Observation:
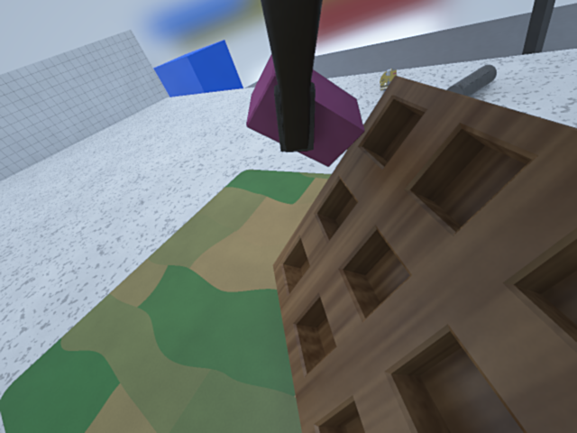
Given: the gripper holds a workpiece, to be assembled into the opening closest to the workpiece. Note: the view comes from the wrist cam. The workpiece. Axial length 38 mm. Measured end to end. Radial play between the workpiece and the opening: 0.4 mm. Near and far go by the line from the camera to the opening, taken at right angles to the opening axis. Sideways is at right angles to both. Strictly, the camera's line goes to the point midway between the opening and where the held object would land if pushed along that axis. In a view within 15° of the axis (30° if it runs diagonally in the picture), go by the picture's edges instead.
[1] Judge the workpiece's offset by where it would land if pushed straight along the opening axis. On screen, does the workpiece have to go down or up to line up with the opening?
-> Up
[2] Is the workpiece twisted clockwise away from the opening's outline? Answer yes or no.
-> Yes
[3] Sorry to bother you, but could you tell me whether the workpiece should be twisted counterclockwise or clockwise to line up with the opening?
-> Counterclockwise
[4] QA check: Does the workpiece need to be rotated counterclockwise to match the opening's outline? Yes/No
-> Yes
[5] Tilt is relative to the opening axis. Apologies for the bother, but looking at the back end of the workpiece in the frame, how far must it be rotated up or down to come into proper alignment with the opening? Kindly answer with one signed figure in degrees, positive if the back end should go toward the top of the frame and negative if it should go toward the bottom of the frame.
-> -2°
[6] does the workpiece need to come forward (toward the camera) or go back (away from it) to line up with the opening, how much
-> forward, 8 mm
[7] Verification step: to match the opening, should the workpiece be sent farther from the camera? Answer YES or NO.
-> NO
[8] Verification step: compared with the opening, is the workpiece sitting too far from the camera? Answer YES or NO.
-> YES
